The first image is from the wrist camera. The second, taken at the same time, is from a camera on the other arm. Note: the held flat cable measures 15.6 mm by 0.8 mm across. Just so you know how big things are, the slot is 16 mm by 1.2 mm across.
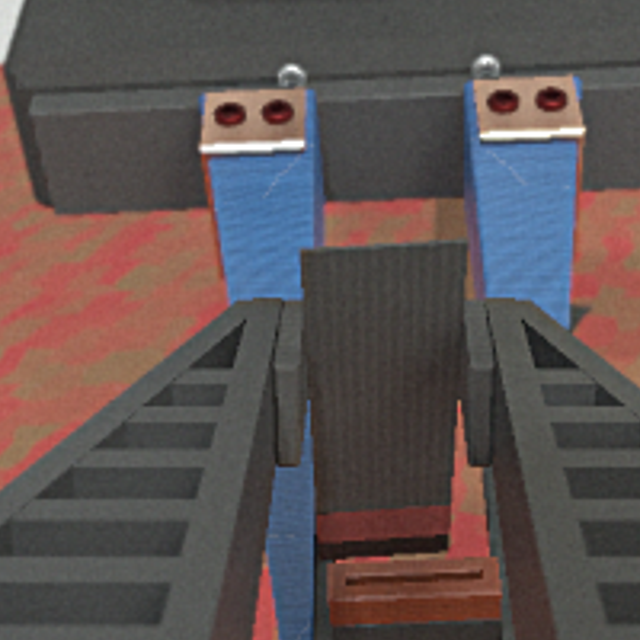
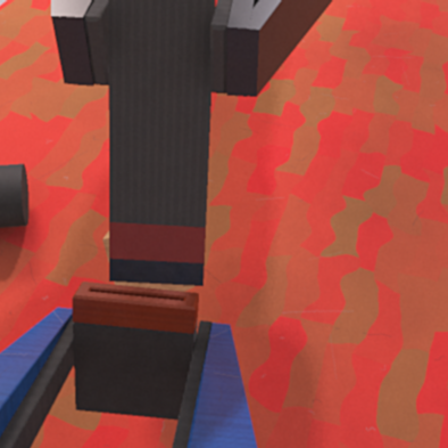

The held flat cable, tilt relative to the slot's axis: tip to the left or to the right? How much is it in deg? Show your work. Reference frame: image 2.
Tip at (156, 283)
30 mm back along its center line: (160, 96)
If it were straight, that would be at (162, 100)
The difference has a component of 2.1 px to the left
At about 6.77 px/mm, that's 2.1 / 6.77 = 0.3 mm
Its back end leans asin(0.3 / 30) = 1° that way, so its tip points to the right
=> Right, 1°
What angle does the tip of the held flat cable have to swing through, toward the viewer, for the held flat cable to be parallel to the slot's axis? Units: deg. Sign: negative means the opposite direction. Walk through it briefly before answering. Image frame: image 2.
If it were straight, the held flat cable would be seen about 63° from end-on
It's seen about 72° from end-on
Its back end leans 72 - 63 = 9° away from the viewer, so its tip points toward the viewer
=> -9
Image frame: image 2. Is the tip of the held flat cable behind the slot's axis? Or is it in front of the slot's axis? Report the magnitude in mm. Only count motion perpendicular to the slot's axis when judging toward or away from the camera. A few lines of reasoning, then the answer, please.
Image 2: tip at (156, 283), slot at (137, 293)
Image 1: tip at (383, 553), slot at (413, 576)
Let g be the gap along the axis, d the offset away from image 2's camera, and s the offset to the right in image 2
s ≈ 3.2 mm
In image 2 it looks 1.8 mm out along the axis: 0.88 g + 0.47 d - 0.01 s = 1.8
In image 1 it looks 2.8 mm out along the axis: 0.63 g - 0.77 d - 0.14 s = 2.8
Solving: g = 3.0 mm, d = -1.8 mm
=> In front, 1.8 mm
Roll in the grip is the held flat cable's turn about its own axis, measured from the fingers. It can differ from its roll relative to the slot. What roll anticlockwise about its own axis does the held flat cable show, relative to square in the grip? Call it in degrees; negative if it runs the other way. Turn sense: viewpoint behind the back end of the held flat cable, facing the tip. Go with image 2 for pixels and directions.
5
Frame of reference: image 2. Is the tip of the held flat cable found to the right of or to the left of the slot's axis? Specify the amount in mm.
Right, 3.2 mm
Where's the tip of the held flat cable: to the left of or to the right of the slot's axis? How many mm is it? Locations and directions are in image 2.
Right, 3.2 mm
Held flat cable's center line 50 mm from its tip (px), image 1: (383, 271)
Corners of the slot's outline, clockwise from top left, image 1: (347, 575), (479, 569), (480, 577), (347, 583)
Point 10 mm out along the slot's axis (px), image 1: (411, 521)
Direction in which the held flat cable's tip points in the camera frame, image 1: [0.00, 0.65, 0.76]
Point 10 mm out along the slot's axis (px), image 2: (138, 239)
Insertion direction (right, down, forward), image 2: [-0.10, 0.90, 0.43]
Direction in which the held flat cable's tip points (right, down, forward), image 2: [-0.06, 0.95, 0.30]
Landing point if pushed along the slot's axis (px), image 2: (156, 299)
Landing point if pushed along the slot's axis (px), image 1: (384, 569)
